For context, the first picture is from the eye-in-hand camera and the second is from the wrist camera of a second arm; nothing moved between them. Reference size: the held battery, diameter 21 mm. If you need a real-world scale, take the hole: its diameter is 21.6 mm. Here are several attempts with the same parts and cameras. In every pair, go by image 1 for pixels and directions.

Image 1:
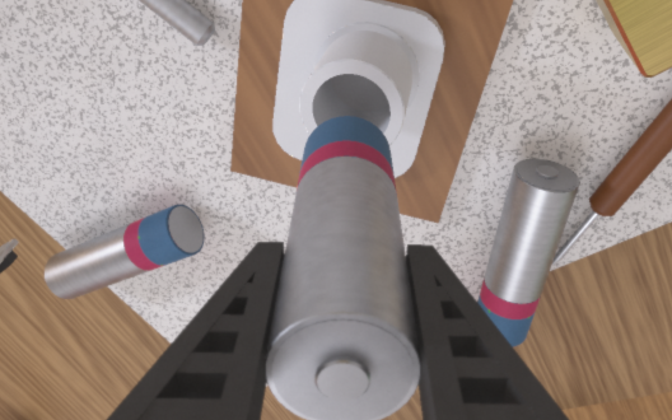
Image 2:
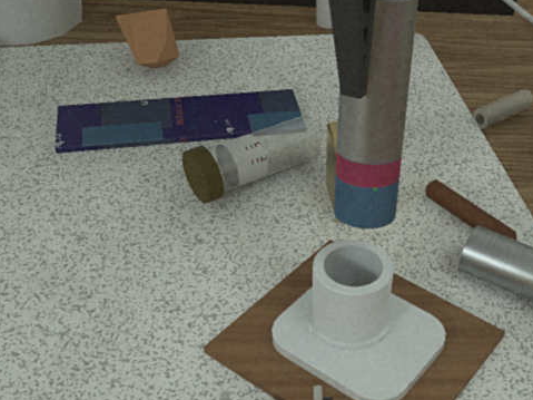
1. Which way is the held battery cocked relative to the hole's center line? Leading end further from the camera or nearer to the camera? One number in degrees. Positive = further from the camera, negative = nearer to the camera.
+7.3
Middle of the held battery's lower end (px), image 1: [347, 156]

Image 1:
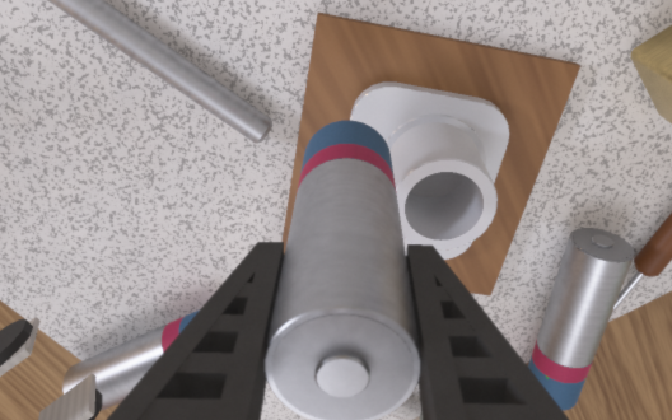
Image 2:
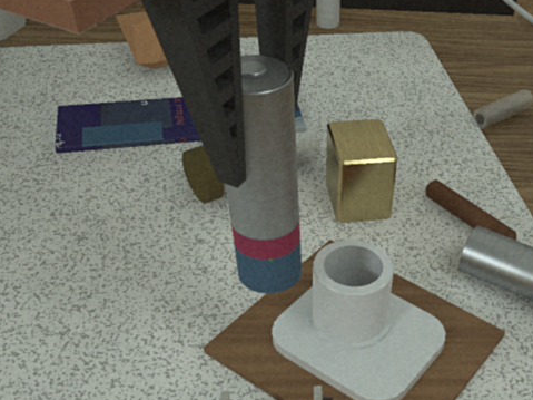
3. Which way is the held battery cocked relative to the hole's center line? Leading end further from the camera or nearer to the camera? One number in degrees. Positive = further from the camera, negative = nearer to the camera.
+1.7
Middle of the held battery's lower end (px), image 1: [347, 160]
